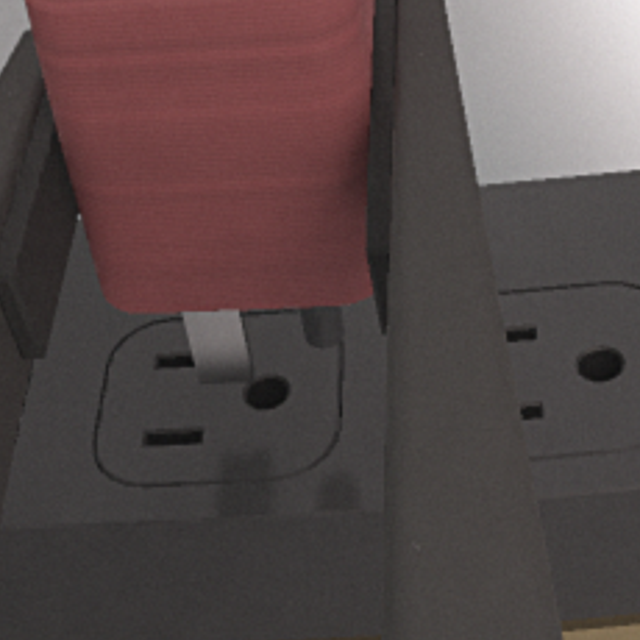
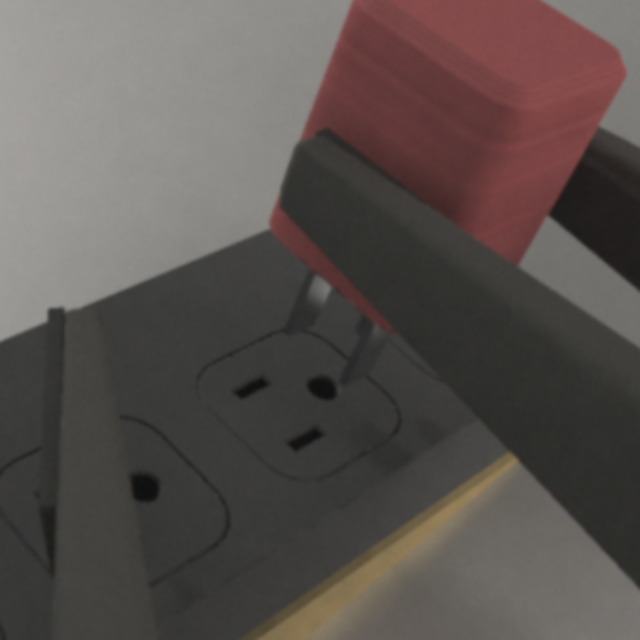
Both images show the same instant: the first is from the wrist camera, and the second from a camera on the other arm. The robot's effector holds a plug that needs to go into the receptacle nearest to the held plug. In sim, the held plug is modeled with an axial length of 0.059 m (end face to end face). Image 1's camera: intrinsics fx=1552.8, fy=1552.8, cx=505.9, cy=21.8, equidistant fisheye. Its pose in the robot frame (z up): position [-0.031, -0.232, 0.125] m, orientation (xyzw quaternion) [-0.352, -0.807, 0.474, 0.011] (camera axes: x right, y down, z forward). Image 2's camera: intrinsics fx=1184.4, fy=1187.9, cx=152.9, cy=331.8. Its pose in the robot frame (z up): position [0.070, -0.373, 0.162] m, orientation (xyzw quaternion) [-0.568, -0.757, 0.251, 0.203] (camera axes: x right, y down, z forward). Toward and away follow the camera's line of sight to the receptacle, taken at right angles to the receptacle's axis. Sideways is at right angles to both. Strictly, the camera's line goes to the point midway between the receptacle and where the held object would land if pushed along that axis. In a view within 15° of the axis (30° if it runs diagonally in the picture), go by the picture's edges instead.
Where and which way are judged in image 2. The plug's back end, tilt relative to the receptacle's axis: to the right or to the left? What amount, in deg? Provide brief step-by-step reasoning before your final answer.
Tip at [345, 344]
50 mm back along its center line: [469, 81]
If it were straight, that would be at [460, 84]
The difference has a component of 7.5 px to the right
At about 7.44 px/mm, that's 7.5 / 7.44 = 1.0 mm
Its back end leans asin(1.0 / 50) = 1° that way, so its tip points to the left
=> 1 degree right
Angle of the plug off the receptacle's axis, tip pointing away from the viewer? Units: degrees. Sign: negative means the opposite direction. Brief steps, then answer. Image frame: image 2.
If it were straight, the plug would be seen about 50° from end-on
It's seen about 53° from end-on
Its back end leans 53 - 50 = 3° away from the viewer, so its tip points toward the viewer
=> -3
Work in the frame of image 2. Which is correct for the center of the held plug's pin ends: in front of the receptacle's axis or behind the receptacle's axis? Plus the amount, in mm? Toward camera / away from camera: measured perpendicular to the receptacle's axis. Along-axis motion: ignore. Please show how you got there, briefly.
Image 2: tip at [345, 344], receptacle at [299, 400]
Image 1: tip at [275, 339], receptacle at [219, 395]
Let g be the gap along the axis, d the offset away from image 2's camera, and s the offset to the right in image 2
s ≈ 3.2 mm
In image 2 it looks 11.3 mm out along the axis: 0.73 g + 0.68 d - 0.01 s = 11.3
In image 1 it looks 8.3 mm across the axis (right is positive): 0.99 d + 0.17 s = 8.3
Solving: g = 8.2 mm, d = 7.8 mm
=> 7.8 mm behind
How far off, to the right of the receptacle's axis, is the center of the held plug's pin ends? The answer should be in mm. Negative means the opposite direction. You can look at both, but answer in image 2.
3.2
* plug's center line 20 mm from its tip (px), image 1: [250, 212]
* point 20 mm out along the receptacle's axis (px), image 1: [182, 277]
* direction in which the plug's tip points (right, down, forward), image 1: [0.04, 0.82, 0.57]
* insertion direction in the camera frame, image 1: [0.08, 0.82, 0.57]
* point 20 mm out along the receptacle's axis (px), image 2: [337, 312]
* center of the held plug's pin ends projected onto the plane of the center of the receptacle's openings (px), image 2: [330, 378]
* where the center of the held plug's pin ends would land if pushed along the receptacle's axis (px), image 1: [287, 385]
